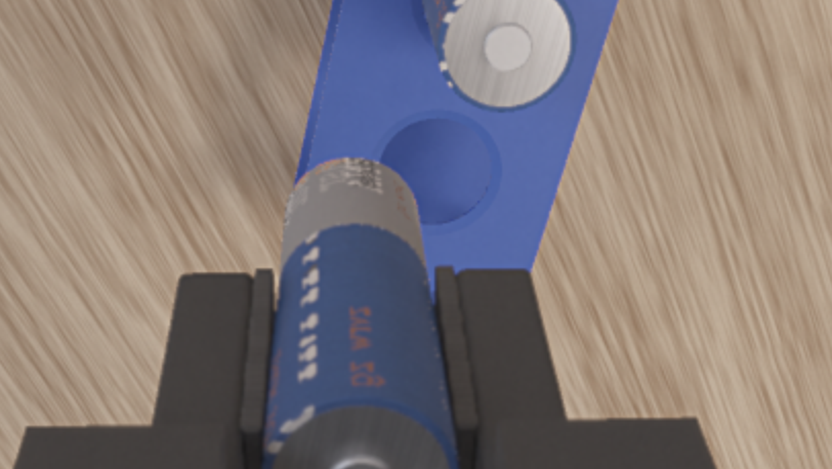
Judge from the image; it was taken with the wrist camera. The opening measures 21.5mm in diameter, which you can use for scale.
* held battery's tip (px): (351, 219)
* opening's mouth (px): (434, 174)
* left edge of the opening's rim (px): (378, 181)
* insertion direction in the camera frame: [0.00, -0.47, 0.88]
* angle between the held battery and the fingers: 7°
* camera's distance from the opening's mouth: 22.9 cm
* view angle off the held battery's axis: 23°
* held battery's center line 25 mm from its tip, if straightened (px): (353, 291)
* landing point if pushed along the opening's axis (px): (348, 136)

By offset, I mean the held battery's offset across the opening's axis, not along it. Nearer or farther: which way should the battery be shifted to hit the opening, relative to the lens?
Farther
